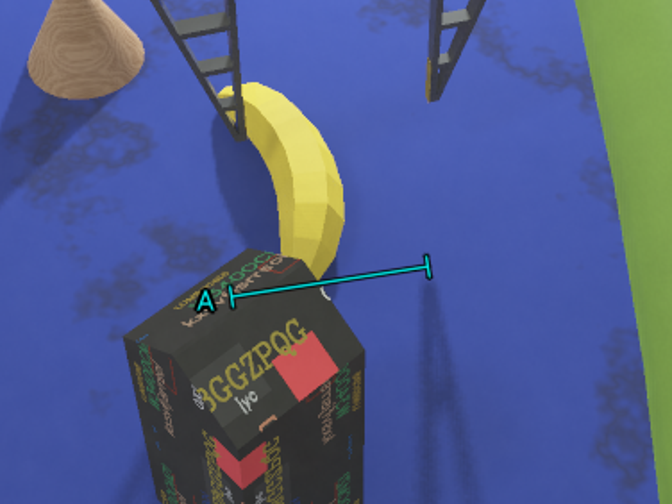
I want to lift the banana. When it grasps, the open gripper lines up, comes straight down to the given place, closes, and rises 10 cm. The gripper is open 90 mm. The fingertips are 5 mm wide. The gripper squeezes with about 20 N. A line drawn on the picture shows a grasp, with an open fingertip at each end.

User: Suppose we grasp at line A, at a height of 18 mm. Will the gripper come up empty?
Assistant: Yes
